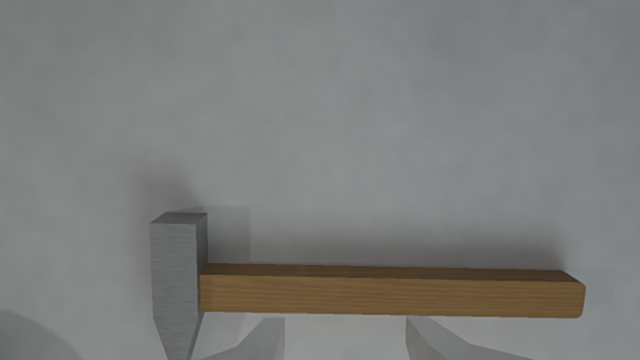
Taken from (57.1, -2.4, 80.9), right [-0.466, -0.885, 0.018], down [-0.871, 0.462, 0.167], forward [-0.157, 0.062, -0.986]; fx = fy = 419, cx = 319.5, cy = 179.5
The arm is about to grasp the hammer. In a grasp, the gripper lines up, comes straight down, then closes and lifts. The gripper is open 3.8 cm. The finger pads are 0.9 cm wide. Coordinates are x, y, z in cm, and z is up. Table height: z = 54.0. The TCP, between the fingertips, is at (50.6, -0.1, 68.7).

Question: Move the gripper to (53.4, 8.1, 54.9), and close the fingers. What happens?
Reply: A finger hits the hammer on the way in.

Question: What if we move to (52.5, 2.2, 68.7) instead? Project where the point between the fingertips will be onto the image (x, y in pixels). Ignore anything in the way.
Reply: (250, 312)

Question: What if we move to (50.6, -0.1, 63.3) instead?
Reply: (335, 265)
